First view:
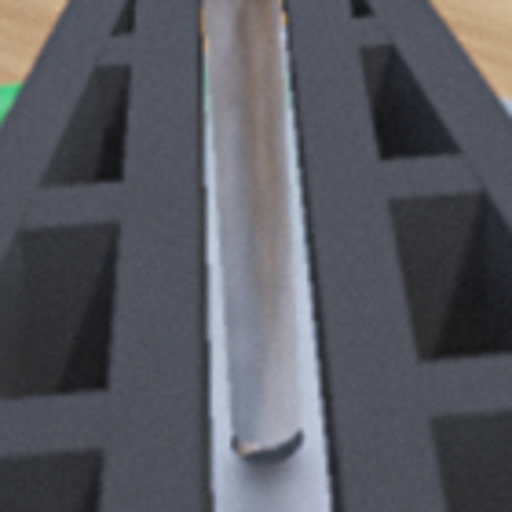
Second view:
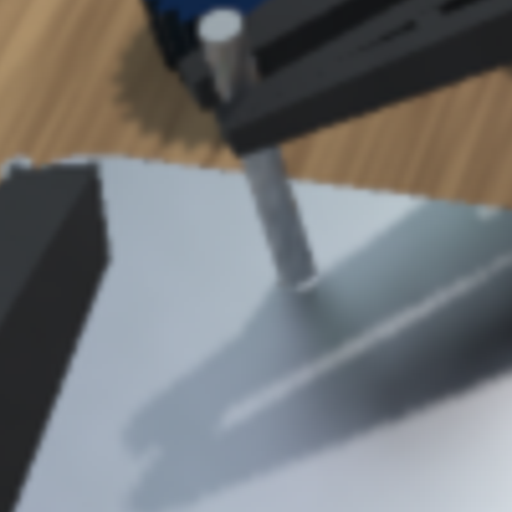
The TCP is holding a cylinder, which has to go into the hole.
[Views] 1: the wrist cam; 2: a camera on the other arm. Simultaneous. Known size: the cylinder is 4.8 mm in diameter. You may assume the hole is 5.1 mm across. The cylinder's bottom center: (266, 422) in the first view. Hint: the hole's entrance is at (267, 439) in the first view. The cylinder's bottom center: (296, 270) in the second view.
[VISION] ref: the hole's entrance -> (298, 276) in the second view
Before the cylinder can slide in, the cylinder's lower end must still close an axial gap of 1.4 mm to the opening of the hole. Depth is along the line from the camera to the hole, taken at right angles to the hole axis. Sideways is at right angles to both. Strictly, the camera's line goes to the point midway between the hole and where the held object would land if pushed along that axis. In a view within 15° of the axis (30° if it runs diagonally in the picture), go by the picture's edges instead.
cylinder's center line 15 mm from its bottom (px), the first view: (255, 226)
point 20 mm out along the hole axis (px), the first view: (251, 176)
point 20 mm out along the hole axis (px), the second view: (268, 180)
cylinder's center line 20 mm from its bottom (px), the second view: (266, 172)
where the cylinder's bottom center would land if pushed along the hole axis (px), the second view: (298, 276)
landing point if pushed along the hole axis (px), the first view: (267, 440)

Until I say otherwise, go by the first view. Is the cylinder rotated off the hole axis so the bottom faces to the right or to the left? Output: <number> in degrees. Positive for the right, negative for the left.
0
